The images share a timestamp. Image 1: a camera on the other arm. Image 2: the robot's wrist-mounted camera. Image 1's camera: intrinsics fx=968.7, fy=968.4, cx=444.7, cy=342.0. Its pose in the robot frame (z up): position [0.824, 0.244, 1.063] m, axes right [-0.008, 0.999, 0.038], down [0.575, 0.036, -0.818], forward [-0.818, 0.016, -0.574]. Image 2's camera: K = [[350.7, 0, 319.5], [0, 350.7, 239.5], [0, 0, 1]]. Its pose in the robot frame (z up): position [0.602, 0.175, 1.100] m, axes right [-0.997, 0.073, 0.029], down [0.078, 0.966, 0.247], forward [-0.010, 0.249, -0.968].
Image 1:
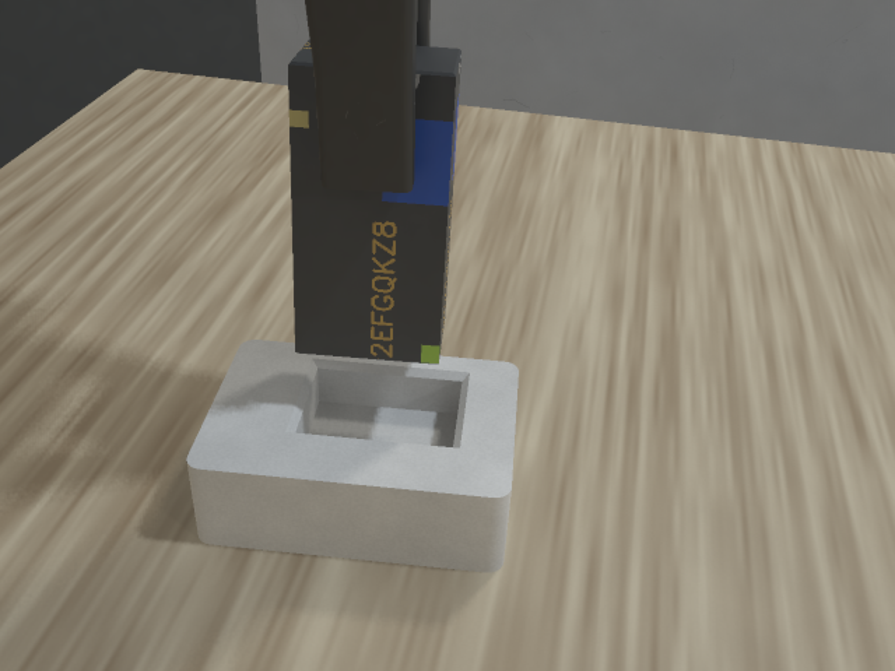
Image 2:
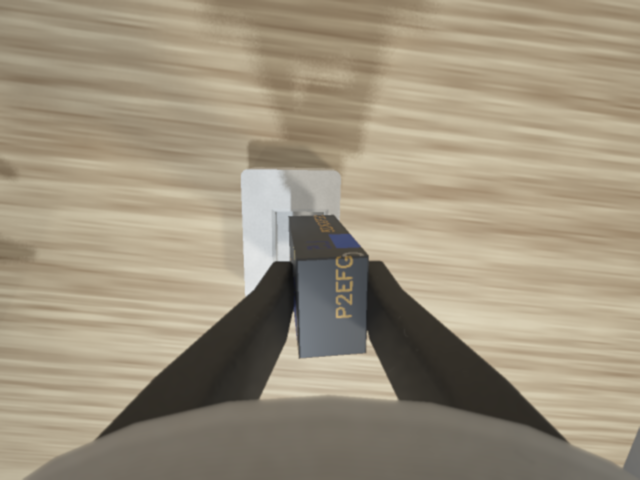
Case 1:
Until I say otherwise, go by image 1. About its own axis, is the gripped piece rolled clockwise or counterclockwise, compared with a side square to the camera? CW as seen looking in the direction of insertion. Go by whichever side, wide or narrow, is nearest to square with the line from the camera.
clockwise

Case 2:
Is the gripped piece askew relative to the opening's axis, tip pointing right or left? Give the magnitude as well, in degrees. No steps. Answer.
1.3° left

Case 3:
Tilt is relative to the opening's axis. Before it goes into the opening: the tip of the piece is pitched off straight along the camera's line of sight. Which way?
Toward the lens

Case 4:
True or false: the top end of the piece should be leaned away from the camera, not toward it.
False

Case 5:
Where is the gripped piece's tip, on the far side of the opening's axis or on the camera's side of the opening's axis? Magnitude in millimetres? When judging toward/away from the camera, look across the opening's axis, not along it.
8 mm to the far side

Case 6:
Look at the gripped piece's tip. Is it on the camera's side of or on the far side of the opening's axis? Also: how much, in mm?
8 mm to the far side
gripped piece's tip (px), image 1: (372, 336)
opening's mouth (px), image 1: (382, 400)
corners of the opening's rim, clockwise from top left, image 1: (317, 362), (462, 375), (453, 442), (294, 427)
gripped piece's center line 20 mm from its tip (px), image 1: (374, 271)
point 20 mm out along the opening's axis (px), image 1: (382, 342)
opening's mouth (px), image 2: (299, 246)
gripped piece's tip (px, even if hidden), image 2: (311, 248)
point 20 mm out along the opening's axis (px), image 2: (298, 256)
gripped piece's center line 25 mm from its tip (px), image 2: (316, 262)
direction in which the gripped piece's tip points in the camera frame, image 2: [-0.12, -0.25, 0.96]
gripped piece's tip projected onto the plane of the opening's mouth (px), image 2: (311, 241)
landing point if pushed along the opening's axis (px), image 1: (373, 384)

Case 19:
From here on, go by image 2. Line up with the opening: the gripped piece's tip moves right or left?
left
